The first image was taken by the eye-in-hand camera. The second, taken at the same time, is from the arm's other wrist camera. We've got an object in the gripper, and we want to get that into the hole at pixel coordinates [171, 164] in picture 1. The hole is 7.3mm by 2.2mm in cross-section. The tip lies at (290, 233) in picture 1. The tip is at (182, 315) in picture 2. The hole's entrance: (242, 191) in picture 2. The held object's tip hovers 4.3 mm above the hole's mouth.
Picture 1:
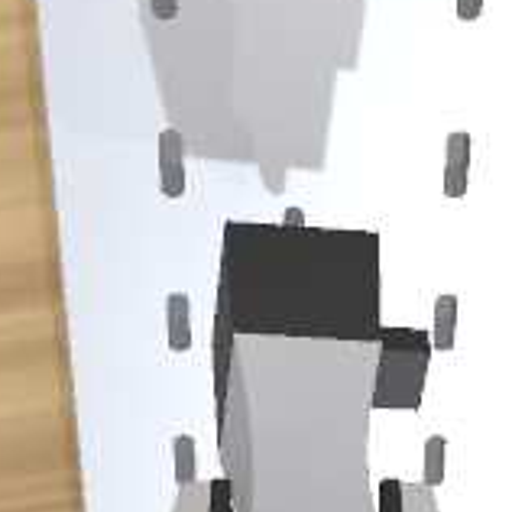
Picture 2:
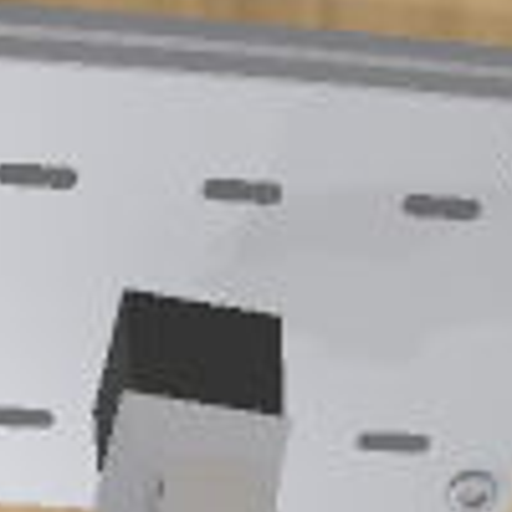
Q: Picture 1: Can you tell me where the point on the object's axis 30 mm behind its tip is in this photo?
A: (301, 474)
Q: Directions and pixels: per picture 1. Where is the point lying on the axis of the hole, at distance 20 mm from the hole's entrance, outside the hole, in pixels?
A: (159, 304)
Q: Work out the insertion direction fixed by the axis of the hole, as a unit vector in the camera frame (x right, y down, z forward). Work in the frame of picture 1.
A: [-0.01, -0.62, 0.79]
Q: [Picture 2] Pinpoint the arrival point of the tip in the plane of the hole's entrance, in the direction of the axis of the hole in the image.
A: (179, 291)
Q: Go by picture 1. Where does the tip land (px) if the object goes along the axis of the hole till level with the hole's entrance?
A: (290, 204)
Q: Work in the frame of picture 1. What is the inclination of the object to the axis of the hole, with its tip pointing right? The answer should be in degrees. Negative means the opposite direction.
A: -1
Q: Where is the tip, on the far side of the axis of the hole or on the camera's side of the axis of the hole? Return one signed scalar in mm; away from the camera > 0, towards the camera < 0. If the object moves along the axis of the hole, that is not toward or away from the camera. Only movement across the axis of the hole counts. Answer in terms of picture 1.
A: 4
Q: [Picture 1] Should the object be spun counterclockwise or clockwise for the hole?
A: Counterclockwise
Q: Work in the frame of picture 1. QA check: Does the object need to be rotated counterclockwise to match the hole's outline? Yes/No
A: Yes
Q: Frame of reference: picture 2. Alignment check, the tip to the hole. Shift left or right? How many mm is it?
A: Right, 7 mm
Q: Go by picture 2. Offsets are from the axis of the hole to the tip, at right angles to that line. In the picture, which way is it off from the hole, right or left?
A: left
